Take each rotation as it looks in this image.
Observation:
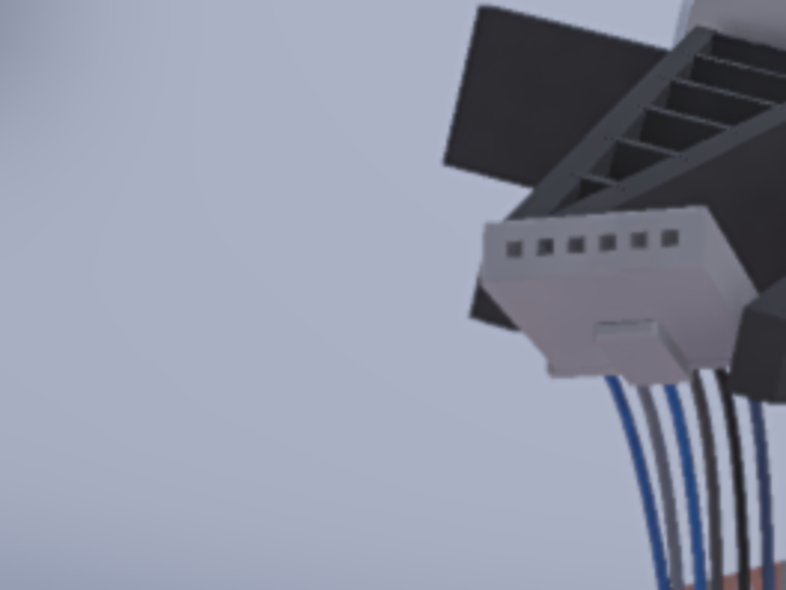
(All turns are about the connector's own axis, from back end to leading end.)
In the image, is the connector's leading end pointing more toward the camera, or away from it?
Toward
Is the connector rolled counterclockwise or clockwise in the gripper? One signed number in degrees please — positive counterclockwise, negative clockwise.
18
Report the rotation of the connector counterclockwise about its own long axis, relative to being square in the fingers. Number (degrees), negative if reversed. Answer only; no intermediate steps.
18
